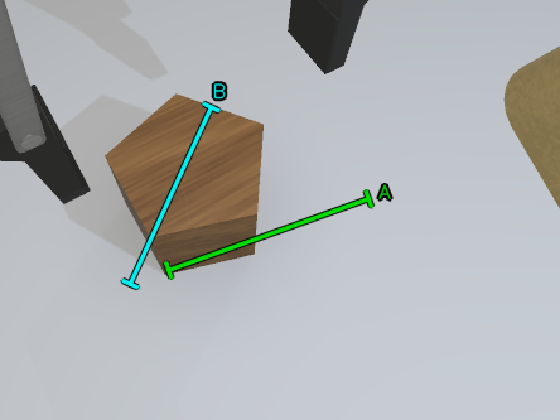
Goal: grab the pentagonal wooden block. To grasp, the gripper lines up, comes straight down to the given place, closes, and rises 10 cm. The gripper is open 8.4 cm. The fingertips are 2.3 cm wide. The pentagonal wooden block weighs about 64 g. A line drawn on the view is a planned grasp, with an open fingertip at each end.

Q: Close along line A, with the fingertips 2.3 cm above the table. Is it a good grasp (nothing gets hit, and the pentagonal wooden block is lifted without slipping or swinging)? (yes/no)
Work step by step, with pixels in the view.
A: Open fingertips: (168, 270) and (368, 198)
Way in: a finger hits the pentagonal wooden block at (152, 224).
Answer: no
